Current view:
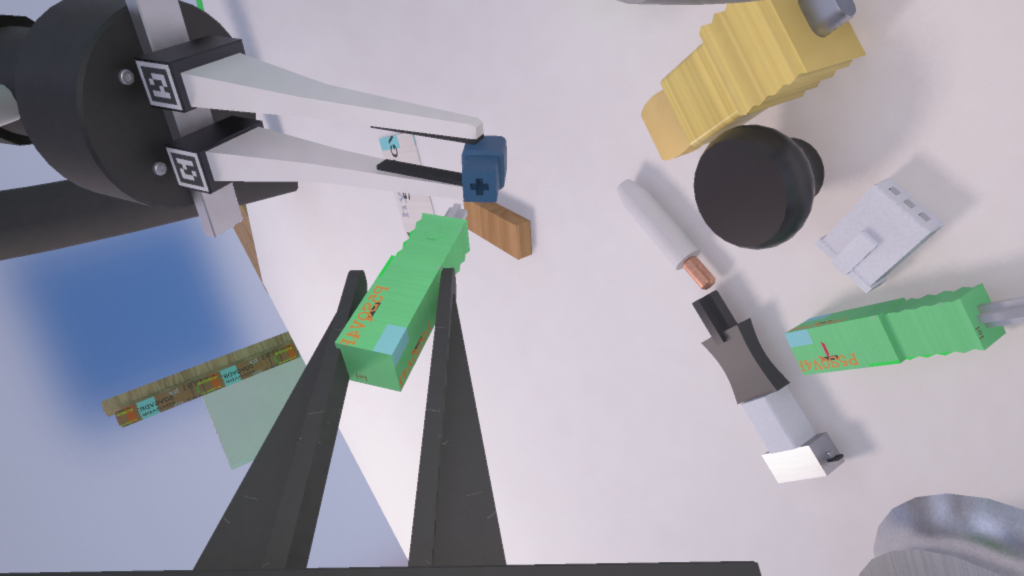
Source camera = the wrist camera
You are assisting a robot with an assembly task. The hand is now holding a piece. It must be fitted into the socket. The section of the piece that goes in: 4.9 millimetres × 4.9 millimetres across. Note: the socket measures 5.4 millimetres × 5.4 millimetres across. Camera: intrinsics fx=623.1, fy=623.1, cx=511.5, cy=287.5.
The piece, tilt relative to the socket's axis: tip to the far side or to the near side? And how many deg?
near side, 12°

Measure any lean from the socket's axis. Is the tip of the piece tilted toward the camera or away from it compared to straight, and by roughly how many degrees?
Toward the camera, 12°

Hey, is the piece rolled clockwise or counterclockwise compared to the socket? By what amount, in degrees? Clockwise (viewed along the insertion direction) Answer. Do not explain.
clockwise, 1°
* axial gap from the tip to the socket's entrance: 18 mm
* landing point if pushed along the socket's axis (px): (466, 180)
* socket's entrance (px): (479, 186)

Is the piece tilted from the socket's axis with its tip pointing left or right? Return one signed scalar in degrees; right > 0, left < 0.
+10

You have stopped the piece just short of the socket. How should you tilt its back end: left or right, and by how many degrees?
Right, 10°
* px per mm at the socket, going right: 3.5
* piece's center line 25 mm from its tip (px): (422, 272)
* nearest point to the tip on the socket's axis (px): (472, 217)
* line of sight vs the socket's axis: 27°

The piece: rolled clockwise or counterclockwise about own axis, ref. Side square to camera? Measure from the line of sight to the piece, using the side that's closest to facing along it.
counterclockwise
